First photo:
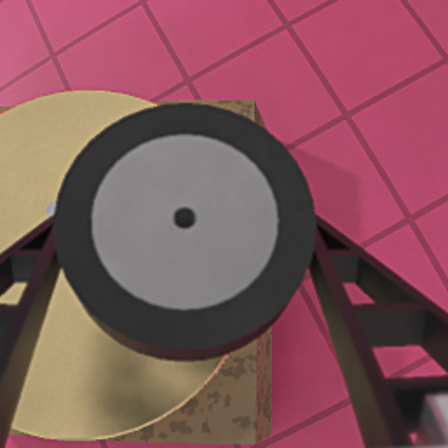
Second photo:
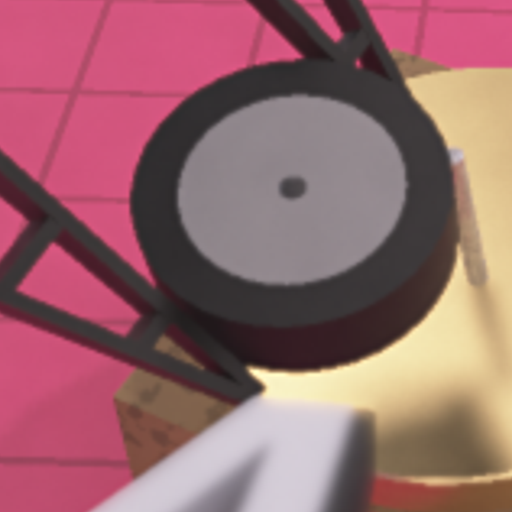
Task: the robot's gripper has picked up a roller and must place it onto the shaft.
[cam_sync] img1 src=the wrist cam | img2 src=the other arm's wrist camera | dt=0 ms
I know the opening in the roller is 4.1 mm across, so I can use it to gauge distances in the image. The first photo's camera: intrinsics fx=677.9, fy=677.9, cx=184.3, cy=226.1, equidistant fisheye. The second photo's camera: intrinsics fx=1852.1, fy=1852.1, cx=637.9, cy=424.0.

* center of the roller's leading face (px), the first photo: (184, 244)
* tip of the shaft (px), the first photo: (54, 208)
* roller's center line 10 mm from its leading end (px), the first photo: (184, 226)
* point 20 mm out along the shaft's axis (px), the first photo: (25, 181)
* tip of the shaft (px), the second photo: (451, 152)
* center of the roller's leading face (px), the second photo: (306, 241)
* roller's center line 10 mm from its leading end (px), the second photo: (296, 204)
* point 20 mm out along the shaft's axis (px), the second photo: (432, 60)
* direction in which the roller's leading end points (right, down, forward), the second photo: [-0.02, 0.46, 0.89]
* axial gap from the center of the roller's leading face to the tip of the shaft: 4.1 mm
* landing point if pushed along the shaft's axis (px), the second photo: (312, 259)
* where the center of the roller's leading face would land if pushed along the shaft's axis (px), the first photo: (186, 248)
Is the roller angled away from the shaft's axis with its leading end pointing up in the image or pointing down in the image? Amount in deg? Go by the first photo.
7° down
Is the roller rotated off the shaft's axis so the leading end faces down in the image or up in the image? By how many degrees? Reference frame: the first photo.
7° down
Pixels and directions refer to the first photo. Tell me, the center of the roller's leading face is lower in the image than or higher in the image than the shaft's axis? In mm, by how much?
8.7 mm lower
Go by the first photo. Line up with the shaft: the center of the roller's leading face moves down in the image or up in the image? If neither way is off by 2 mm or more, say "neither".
up
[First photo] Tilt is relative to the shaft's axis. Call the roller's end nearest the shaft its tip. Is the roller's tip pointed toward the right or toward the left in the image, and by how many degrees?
Toward the left, 4°
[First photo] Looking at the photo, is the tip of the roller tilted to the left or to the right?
To the left.
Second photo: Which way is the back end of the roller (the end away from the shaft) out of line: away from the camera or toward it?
Toward it
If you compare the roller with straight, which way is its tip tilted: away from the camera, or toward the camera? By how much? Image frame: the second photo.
Away from the camera, 8 degrees
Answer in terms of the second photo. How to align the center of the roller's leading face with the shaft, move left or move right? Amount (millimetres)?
24.8 mm right
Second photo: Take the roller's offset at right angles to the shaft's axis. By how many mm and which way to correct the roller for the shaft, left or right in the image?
24.8 mm right
